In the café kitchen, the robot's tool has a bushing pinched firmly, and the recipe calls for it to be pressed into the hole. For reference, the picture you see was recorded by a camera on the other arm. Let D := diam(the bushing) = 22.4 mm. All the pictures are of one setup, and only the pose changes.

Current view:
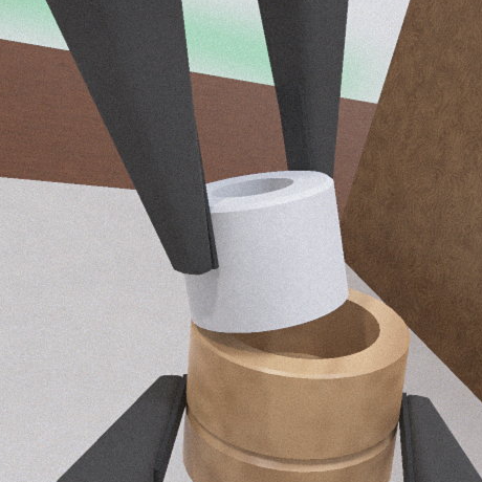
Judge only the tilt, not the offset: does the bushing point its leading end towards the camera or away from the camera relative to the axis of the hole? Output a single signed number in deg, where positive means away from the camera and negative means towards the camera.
-5
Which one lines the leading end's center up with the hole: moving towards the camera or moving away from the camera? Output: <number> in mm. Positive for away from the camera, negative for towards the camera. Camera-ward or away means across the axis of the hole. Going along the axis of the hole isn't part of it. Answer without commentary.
1.9
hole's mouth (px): (301, 320)

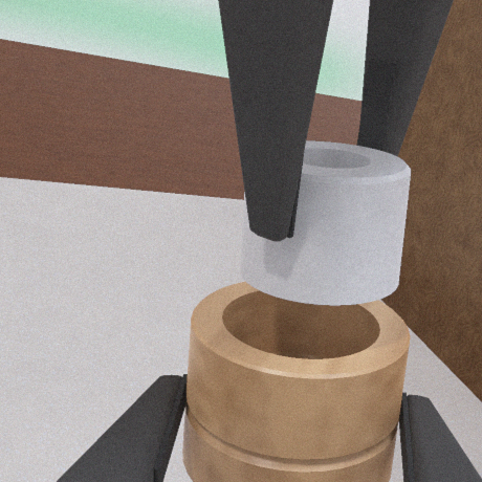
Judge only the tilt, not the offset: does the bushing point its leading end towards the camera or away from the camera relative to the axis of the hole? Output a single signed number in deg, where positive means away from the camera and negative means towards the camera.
-2
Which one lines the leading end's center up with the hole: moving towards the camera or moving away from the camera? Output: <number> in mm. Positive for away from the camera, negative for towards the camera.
1.4
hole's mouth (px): (301, 320)

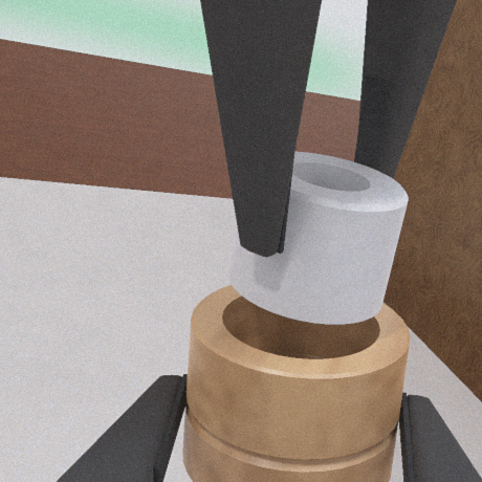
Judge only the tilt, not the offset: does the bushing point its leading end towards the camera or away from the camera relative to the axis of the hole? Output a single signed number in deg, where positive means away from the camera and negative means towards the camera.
1
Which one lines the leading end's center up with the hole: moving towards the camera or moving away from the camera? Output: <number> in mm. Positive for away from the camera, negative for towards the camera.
-0.1
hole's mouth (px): (301, 320)

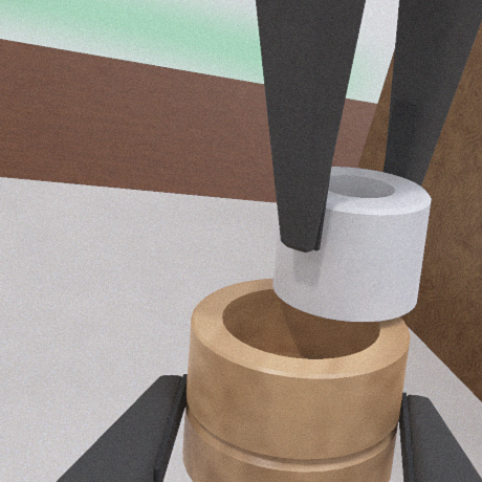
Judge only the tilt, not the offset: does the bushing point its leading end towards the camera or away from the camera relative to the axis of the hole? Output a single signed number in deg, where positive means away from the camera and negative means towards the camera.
0
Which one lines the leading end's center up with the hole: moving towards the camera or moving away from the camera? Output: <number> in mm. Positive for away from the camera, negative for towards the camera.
-9.3
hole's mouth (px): (301, 320)

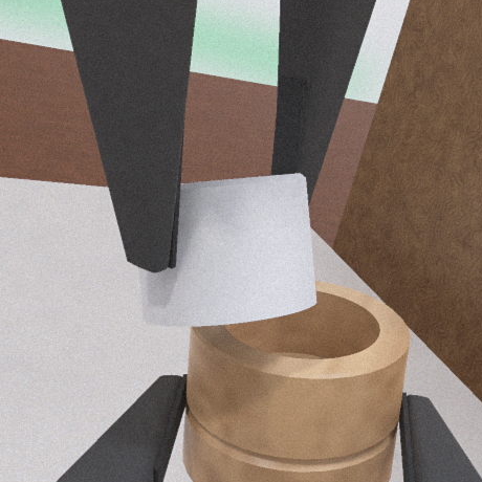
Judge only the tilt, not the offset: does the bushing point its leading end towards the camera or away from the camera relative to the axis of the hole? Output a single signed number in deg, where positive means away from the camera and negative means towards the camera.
-16
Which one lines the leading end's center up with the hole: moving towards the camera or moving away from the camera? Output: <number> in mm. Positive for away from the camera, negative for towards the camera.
11.2
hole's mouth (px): (301, 320)

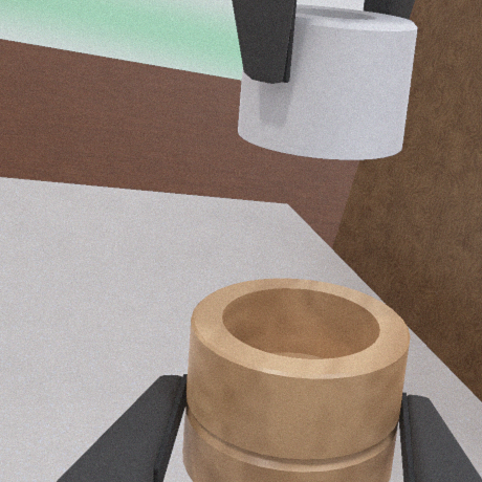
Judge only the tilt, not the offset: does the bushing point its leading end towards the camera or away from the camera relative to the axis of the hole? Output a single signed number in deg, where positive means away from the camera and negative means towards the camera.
0
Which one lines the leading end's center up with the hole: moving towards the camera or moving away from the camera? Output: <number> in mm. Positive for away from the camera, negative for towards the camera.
0.0
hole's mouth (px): (301, 320)

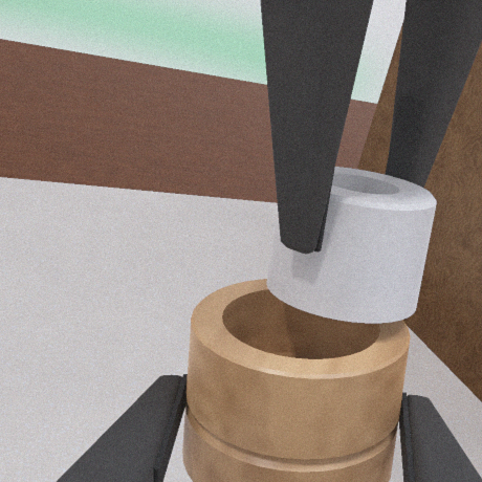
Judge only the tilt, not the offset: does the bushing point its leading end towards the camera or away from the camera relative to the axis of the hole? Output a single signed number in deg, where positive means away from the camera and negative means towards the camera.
-4
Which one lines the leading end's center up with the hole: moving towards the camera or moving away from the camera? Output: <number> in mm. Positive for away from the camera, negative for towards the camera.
-4.0
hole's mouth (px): (301, 320)

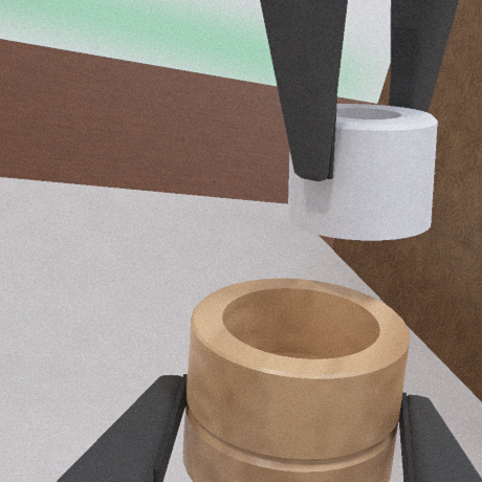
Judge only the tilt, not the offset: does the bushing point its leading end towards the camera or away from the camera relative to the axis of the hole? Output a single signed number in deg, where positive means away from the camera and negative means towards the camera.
-3
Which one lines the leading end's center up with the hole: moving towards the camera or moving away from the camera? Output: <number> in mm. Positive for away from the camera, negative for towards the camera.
-14.1
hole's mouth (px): (301, 320)
